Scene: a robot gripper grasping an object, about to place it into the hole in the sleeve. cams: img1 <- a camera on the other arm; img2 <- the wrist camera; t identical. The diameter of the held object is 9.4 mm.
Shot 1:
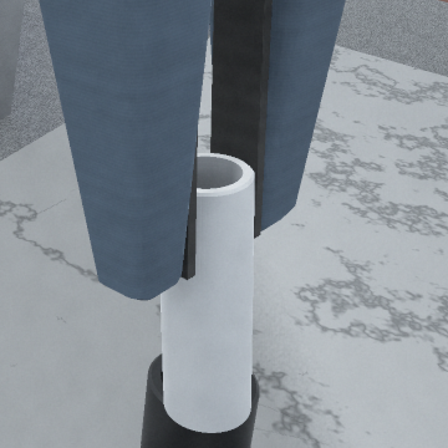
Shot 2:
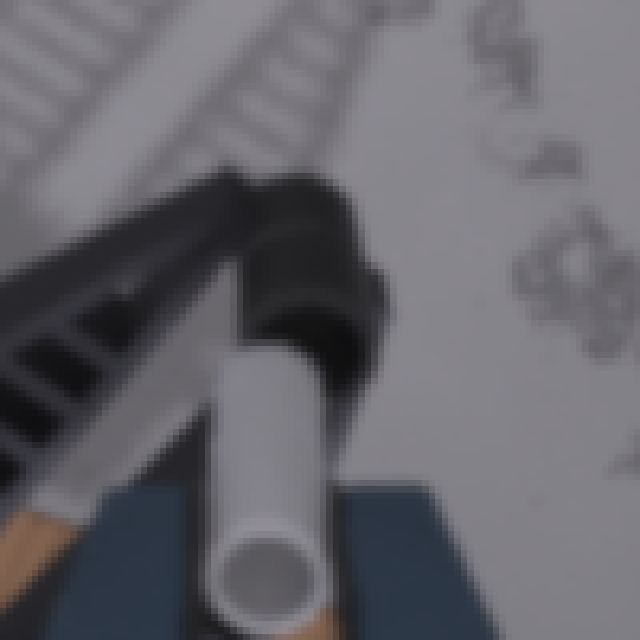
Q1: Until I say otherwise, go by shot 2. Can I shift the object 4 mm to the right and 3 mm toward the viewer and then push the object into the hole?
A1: Not yet. Swing the object's back end 2° to the right and 6° away from the viewer, pivoting on its tip. Then make that move, and guide it straight in.
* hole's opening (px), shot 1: (203, 378)
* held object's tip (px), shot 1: (206, 403)
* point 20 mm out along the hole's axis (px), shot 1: (223, 233)
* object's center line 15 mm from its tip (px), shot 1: (205, 288)
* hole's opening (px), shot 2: (310, 353)
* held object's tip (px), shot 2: (268, 393)
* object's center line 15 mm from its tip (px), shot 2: (267, 482)
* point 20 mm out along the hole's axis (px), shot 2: (327, 494)
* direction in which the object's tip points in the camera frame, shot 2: [0.08, -0.21, 0.97]
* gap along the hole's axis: 1 mm
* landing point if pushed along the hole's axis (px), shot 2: (267, 386)
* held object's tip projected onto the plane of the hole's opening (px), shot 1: (205, 410)
